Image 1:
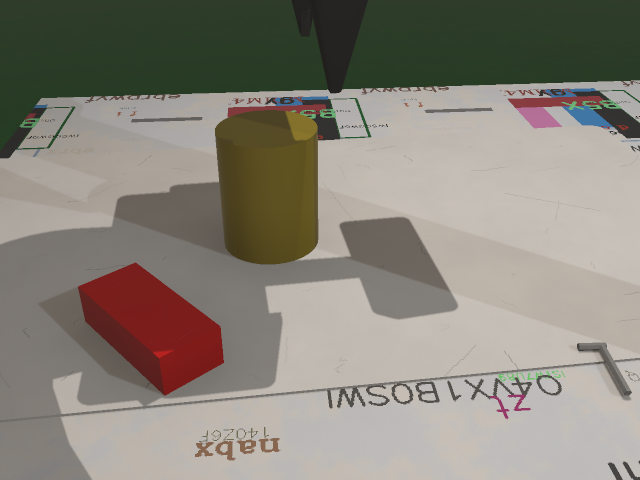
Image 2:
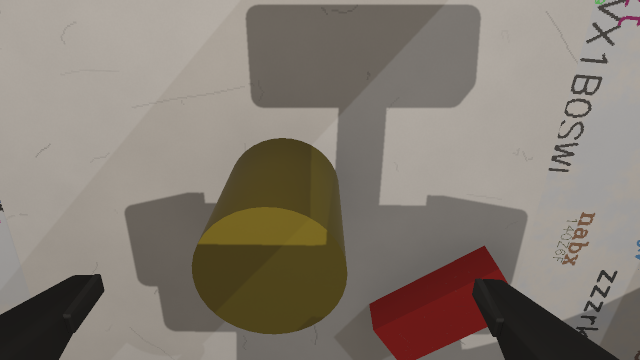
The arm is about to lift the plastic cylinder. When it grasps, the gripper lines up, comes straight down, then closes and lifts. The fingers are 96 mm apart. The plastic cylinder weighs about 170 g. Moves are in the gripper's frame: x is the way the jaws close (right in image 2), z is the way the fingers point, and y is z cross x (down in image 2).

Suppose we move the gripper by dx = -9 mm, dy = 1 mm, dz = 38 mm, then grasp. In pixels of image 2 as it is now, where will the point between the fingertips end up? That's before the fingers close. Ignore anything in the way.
(270, 214)

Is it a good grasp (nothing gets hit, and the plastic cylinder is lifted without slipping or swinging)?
No.
